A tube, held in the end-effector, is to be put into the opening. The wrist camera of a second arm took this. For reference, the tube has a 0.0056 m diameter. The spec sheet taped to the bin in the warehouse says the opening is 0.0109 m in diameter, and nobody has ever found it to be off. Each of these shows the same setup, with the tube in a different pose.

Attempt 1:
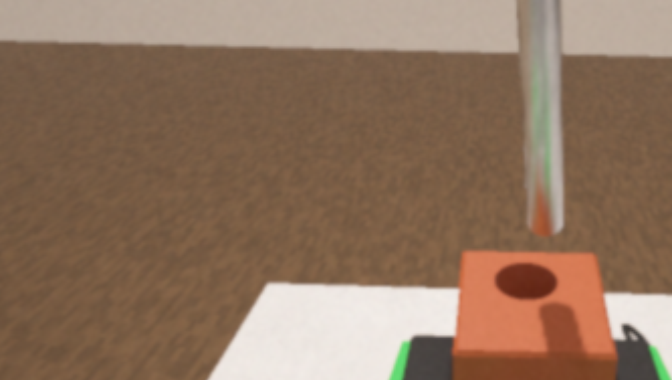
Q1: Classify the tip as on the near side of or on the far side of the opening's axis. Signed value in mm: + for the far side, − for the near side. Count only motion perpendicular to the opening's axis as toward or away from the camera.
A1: -1
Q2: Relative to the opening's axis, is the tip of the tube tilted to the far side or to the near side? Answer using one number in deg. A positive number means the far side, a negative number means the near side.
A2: 17
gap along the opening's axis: 12 mm

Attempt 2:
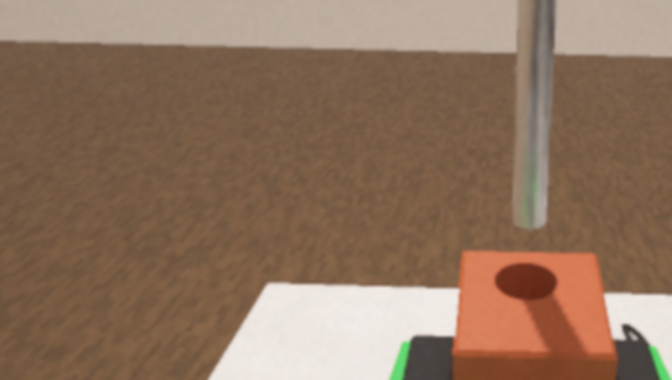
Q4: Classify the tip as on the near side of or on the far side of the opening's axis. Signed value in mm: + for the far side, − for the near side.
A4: 2
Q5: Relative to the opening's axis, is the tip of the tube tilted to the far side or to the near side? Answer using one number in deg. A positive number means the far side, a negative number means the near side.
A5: -1
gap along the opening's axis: 11 mm

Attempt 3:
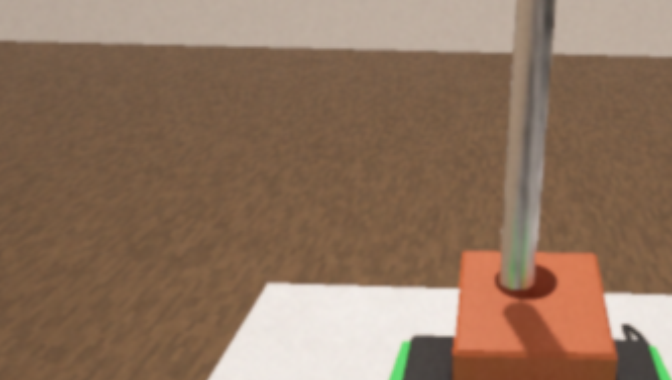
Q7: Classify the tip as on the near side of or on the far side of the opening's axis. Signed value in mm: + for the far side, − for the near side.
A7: -6
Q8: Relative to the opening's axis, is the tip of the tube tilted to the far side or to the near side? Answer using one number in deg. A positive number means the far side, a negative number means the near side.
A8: -5
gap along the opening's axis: 4 mm

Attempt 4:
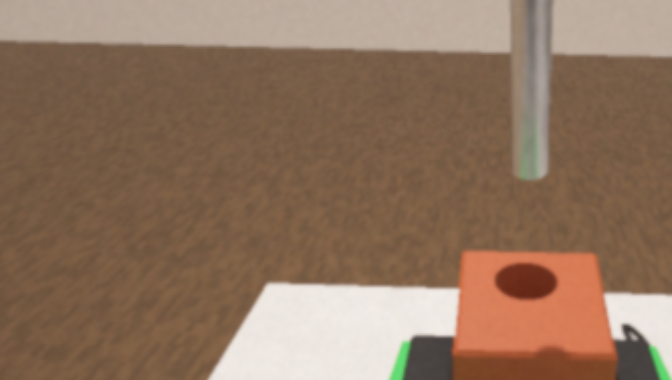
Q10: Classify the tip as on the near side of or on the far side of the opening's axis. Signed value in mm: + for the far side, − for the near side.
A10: -5
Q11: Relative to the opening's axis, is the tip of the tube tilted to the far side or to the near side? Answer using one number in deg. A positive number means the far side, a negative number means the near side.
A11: 8
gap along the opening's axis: 24 mm

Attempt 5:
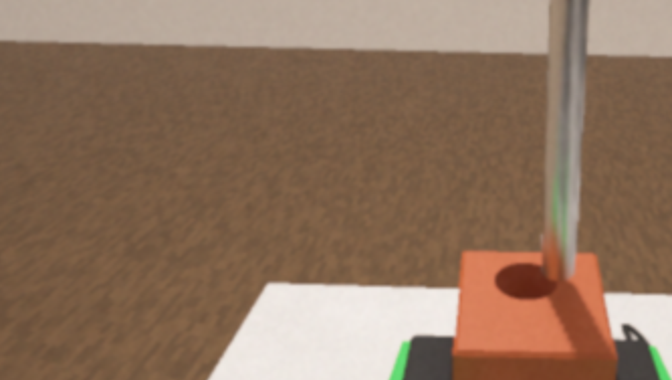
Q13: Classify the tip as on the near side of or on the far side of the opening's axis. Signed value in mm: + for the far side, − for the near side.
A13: 0
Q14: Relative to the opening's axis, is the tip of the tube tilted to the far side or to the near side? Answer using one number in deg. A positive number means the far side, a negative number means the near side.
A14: 1
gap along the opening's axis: 3 mm

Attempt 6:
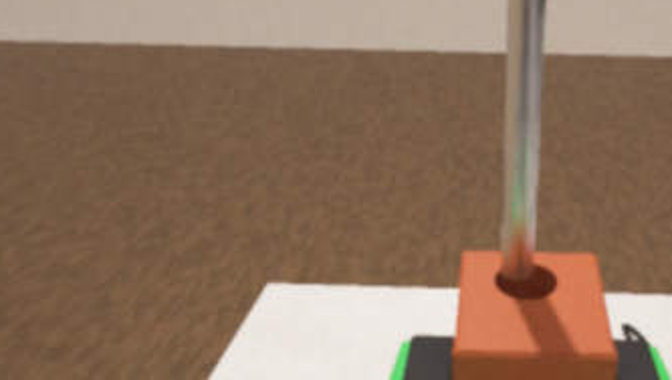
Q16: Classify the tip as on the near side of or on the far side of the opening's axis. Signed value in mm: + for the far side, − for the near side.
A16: 3
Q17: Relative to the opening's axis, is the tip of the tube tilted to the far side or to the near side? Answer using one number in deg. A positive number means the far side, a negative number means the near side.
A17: 0
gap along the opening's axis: 0 mm

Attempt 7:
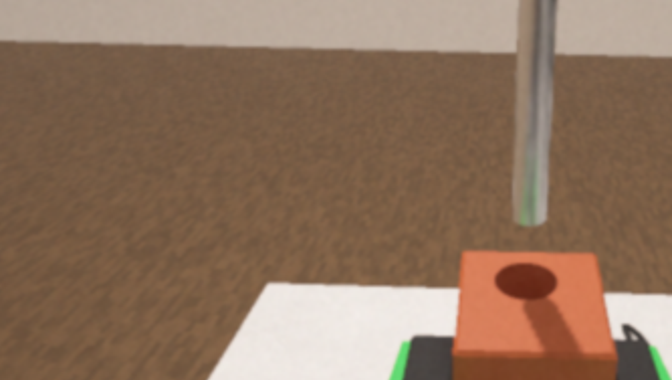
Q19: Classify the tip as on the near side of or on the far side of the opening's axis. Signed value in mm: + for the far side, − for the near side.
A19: 0
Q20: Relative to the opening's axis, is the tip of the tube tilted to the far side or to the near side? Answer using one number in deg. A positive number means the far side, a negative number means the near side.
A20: 0
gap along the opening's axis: 13 mm

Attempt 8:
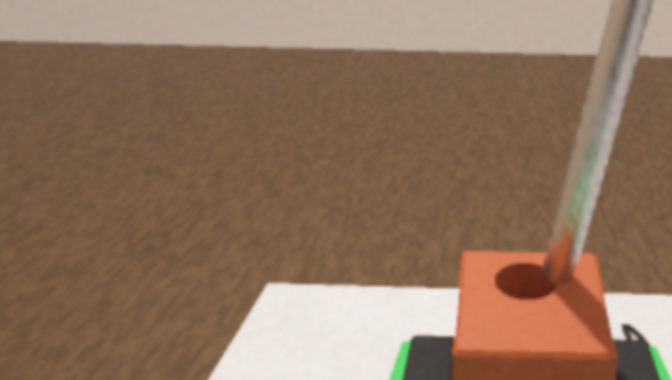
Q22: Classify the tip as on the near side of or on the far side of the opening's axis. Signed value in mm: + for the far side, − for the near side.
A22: 2
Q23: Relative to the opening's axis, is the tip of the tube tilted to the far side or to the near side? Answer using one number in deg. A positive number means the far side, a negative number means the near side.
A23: 4
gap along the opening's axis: 1 mm
